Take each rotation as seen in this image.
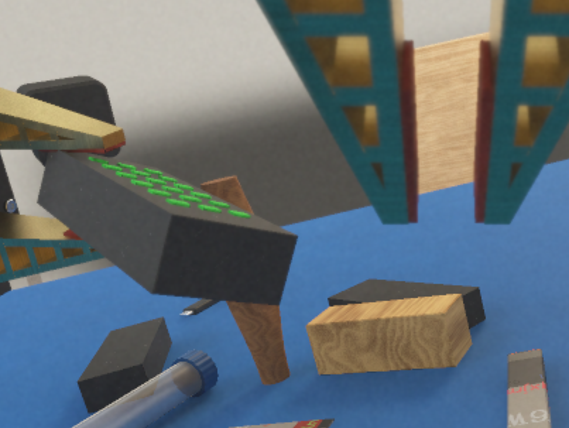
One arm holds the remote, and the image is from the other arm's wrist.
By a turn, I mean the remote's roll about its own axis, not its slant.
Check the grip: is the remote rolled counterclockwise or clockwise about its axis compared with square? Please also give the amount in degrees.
27° clockwise
